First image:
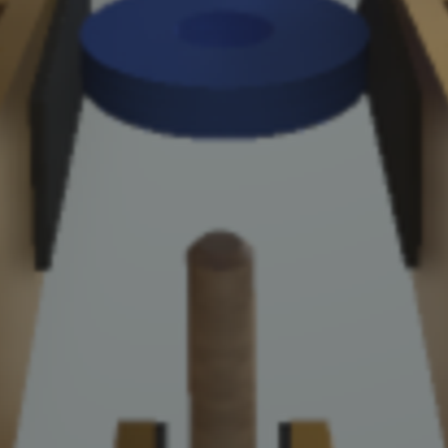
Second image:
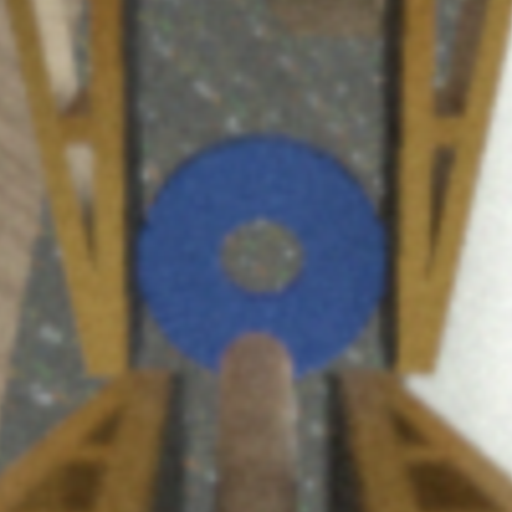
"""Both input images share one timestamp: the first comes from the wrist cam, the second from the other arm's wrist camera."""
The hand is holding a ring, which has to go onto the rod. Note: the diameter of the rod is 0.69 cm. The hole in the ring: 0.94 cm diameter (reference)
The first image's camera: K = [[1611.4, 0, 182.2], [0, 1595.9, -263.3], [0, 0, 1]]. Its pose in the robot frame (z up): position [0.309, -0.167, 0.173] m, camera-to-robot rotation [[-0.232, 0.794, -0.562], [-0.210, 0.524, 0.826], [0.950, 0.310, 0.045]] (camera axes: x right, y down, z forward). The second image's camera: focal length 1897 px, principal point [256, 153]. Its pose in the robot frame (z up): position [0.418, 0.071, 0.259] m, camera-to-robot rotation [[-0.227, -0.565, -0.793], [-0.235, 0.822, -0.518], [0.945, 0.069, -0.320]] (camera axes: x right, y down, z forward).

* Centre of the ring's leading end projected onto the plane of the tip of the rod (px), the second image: [262, 313]
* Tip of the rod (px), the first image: [220, 241]
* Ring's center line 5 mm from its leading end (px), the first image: [224, 29]
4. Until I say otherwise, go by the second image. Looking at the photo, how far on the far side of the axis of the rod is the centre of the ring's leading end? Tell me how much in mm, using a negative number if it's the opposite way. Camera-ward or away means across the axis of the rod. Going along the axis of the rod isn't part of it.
-5.0
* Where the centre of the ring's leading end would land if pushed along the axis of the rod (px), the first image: [226, 267]
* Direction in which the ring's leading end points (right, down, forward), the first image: [0.02, 0.98, 0.19]
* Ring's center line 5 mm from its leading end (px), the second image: [261, 251]
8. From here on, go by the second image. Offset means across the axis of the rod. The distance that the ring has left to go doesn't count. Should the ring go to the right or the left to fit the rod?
It should go to the left.
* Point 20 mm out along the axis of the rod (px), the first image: [218, 54]
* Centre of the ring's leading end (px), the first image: [224, 79]
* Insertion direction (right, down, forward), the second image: [0.00, 0.20, -0.98]
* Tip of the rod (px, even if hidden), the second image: [255, 362]
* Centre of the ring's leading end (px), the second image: [261, 263]
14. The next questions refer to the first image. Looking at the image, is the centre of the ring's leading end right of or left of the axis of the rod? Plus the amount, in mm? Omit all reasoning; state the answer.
Right, 0.6 mm
